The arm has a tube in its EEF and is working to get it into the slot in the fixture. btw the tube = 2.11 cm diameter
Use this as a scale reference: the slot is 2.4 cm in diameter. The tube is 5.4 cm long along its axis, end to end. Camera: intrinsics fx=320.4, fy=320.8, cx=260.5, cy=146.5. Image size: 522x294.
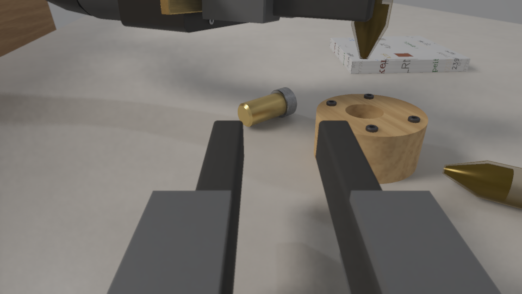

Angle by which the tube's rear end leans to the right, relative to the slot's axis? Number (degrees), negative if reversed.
2

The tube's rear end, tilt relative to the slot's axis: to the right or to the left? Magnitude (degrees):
2° right

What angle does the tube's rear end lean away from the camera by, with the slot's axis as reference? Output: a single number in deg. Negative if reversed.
4

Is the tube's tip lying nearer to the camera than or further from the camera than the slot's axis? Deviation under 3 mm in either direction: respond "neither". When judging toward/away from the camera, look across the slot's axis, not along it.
Further

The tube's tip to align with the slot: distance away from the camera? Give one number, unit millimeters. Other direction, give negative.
-5.3
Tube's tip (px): x=363, y=58
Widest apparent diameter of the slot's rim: 39 px
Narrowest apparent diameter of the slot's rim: 14 px
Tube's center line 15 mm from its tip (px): x=368, y=32
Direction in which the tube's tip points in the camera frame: [-0.03, 0.89, 0.45]
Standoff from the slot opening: 32.2 mm
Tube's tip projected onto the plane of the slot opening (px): x=357, y=107
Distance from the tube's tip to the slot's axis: 7.0 mm
